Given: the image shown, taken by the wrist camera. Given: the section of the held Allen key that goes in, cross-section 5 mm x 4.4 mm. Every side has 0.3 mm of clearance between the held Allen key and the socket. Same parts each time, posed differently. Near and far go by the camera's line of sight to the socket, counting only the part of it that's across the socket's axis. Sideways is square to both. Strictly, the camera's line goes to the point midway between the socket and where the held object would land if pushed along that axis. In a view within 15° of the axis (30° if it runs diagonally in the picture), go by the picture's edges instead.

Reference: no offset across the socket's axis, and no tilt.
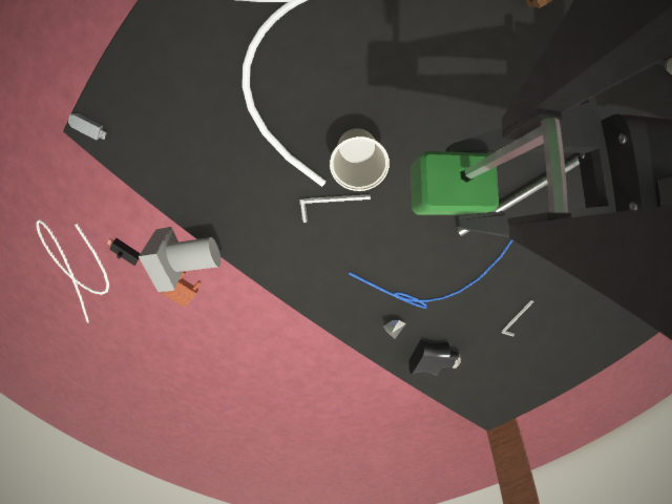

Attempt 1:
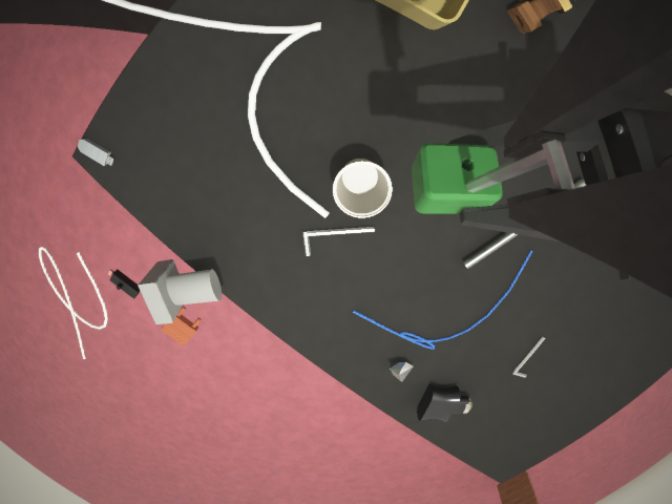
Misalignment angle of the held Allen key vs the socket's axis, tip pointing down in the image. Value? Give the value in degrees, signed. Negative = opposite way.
-10

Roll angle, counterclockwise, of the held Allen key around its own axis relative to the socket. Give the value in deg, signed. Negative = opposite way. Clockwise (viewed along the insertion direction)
16

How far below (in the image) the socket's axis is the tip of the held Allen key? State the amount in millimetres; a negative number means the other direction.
10
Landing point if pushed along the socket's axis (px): (470, 187)

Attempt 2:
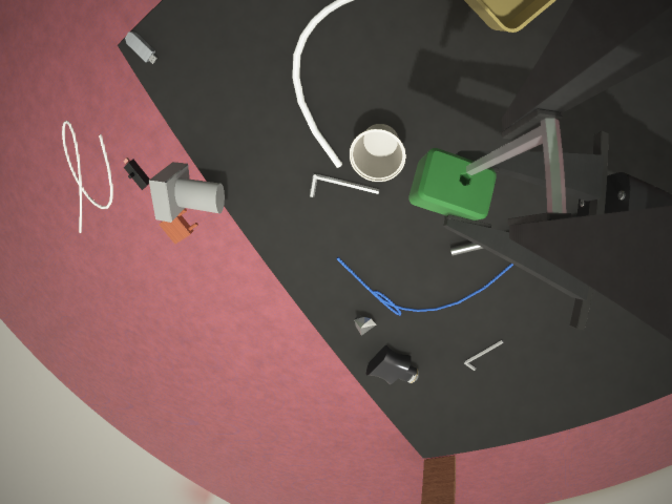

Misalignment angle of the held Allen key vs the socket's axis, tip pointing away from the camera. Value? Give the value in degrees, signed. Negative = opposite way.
1

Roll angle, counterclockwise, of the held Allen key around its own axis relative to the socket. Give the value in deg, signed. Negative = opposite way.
17

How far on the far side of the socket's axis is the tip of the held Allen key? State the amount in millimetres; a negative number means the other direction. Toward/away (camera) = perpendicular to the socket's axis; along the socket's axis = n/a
-3
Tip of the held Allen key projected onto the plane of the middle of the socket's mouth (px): (458, 176)

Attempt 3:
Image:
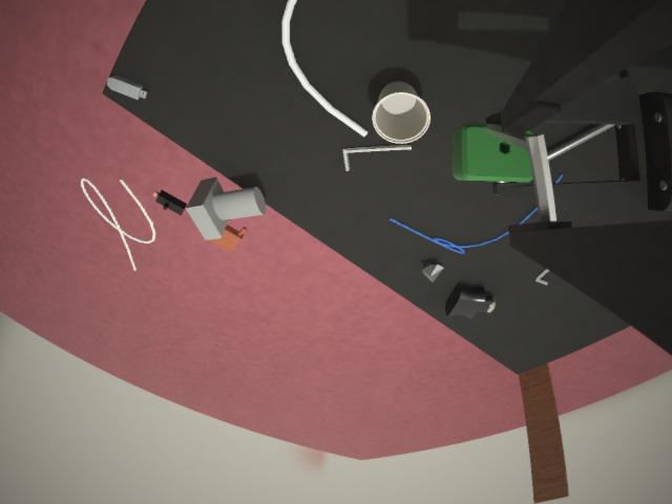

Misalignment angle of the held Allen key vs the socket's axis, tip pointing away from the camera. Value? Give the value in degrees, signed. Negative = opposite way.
10

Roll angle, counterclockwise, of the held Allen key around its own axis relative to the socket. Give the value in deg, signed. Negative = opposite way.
15

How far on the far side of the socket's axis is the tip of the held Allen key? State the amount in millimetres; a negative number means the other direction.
-7
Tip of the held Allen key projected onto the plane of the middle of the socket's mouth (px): (484, 131)

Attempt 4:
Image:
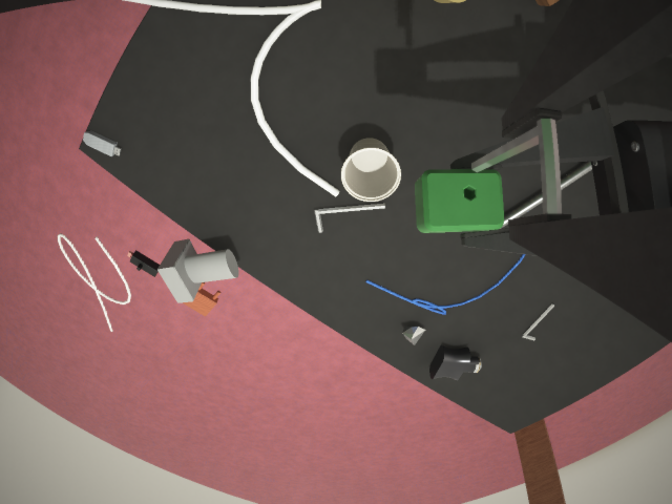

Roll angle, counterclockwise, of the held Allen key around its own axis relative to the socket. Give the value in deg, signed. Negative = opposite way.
-1

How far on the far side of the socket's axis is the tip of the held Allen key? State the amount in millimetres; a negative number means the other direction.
8
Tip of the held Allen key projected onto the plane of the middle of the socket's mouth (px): (476, 166)

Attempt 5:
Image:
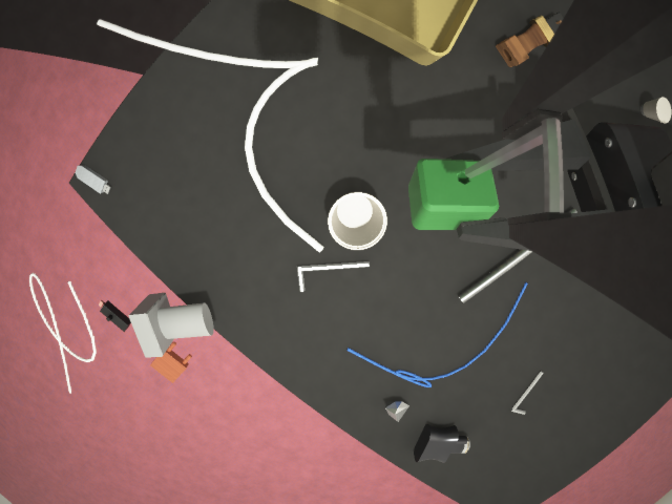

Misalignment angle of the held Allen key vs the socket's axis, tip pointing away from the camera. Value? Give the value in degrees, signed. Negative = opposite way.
15

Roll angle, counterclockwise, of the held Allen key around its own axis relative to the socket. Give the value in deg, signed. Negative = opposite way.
-4

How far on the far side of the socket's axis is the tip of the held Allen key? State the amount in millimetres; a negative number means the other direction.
-1
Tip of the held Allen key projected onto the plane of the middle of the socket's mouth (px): (464, 180)

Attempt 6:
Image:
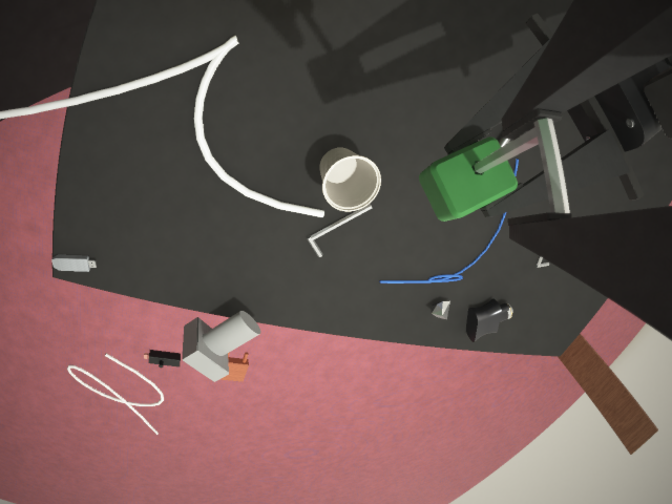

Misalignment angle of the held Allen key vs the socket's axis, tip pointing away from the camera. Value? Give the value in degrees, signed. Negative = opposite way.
6

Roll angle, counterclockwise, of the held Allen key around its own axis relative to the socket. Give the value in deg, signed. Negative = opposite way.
-17
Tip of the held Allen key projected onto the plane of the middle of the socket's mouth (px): (478, 167)

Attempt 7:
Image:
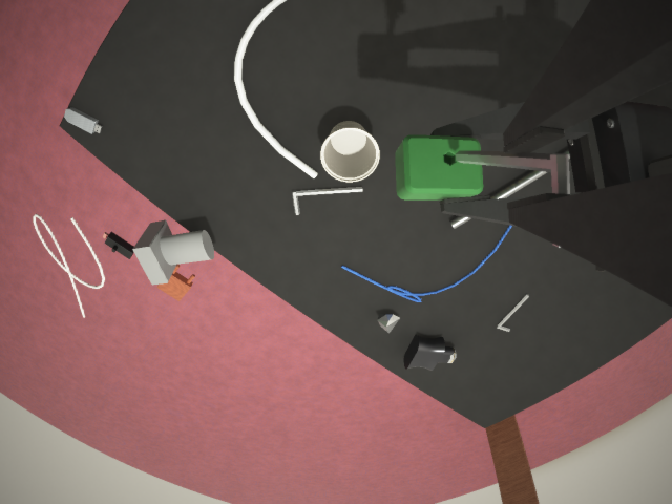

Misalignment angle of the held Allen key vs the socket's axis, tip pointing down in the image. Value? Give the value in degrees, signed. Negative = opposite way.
-14

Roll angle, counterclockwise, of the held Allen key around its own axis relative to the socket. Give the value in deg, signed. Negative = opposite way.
9

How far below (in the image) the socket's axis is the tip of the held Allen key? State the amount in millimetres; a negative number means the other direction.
1
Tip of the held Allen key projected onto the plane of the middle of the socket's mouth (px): (455, 159)
